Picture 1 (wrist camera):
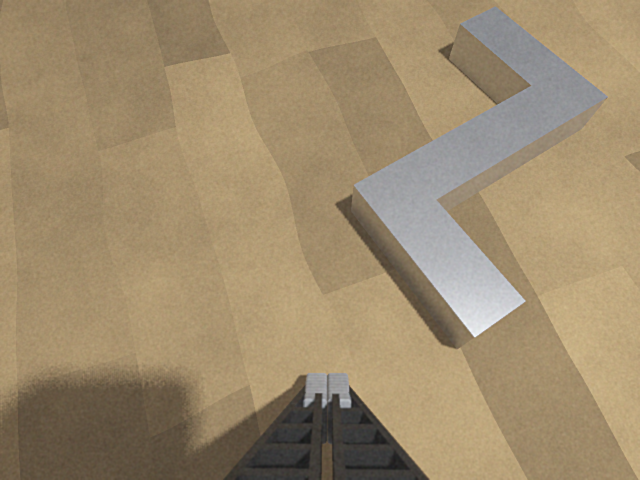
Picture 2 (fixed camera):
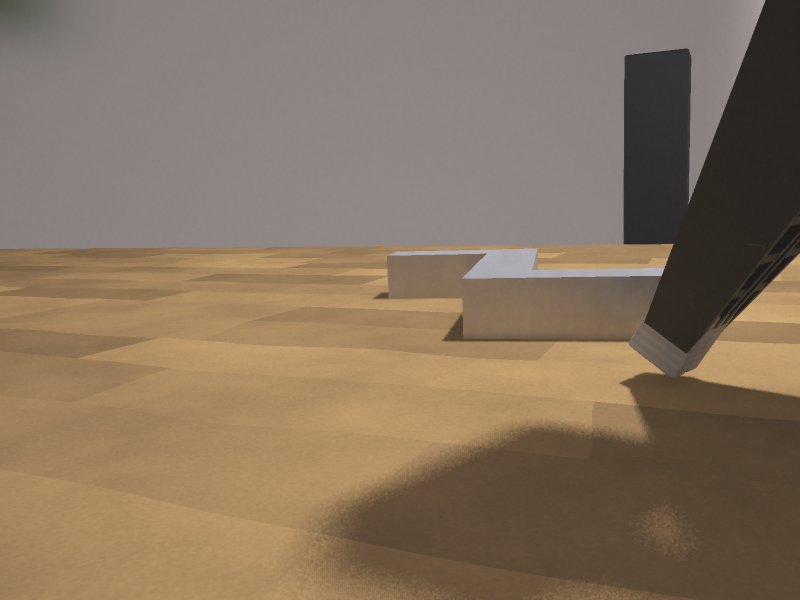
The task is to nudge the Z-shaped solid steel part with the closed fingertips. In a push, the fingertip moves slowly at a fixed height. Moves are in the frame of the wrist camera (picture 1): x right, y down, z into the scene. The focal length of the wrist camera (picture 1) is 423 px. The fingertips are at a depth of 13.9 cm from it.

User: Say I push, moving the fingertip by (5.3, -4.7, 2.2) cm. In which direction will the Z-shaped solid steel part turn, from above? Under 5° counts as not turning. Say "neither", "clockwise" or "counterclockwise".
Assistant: counterclockwise

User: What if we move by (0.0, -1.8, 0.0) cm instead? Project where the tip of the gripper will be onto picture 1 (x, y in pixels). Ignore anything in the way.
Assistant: (327, 338)
